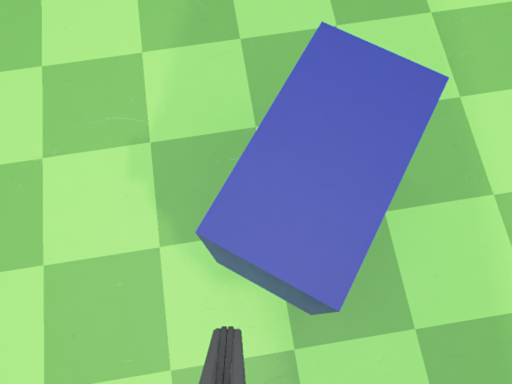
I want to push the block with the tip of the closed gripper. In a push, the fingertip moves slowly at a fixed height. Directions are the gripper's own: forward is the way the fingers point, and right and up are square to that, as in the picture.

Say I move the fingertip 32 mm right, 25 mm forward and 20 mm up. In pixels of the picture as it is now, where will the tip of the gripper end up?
[321, 244]

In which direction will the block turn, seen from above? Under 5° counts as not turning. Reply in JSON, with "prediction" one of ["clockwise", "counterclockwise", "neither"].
{"prediction": "counterclockwise"}

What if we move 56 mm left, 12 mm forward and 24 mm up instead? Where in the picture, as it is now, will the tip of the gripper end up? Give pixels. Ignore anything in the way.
[55, 258]

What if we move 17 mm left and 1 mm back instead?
[176, 342]

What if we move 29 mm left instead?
[141, 338]

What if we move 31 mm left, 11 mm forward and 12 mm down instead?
[146, 334]
